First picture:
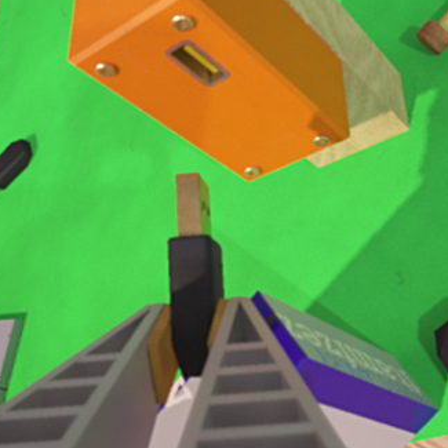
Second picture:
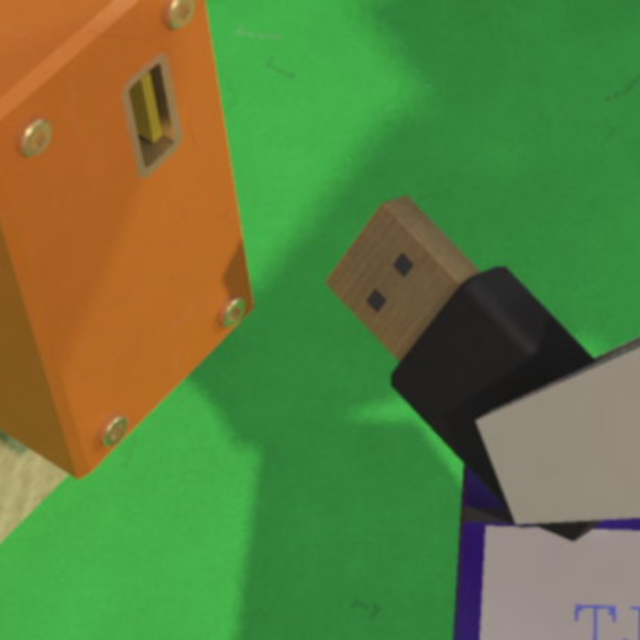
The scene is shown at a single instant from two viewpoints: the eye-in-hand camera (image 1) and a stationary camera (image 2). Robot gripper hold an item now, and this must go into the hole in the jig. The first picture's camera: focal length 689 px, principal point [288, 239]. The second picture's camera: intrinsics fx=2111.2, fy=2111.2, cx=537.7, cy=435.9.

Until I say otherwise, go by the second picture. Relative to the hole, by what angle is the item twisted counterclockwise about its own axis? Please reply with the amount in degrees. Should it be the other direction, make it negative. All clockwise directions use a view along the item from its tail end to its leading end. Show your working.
Across its leading end, its midline runs from [335, 278] to [394, 197]
Matched to the hole, that would run from [356, 266] to [373, 208]
So it's rolled about 31° clockwise
=> -31
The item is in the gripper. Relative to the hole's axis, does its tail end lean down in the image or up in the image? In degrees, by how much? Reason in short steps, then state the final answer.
Leading end at [364, 238]
20 mm back along its center line: [497, 378]
If it were straight, that would be at [525, 329]
The difference has a component of 57.2 px down in the image
At about 10.08 px/mm, that's 57.2 / 10.08 = 5.7 mm
Its tail end leans asin(5.7 / 20) = 17° that way, so its leading end points up in the image
=> 17° down
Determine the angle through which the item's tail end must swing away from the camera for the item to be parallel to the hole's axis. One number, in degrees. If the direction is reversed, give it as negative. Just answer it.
-8
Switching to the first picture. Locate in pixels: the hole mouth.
[198, 64]
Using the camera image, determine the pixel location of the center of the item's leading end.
[192, 180]
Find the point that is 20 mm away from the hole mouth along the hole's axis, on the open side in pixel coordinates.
[197, 142]
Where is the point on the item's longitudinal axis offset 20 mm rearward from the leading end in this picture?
[197, 283]
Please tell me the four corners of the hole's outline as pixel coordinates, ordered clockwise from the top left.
[169, 53], [187, 42], [226, 74], [208, 84]
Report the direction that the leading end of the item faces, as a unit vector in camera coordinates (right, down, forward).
[-0.07, -0.99, 0.16]
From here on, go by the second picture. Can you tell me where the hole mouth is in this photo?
[152, 116]
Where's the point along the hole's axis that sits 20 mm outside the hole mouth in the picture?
[299, 199]
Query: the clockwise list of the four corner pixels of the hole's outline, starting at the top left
[127, 89], [159, 61], [174, 142], [144, 170]
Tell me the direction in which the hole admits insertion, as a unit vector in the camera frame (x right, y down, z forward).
[-0.82, -0.48, 0.32]
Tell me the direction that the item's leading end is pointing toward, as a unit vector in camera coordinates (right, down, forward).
[-0.68, -0.72, 0.16]
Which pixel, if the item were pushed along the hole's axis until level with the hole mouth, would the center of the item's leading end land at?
[147, 115]
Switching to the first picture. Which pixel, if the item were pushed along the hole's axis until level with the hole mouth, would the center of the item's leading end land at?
[194, 63]
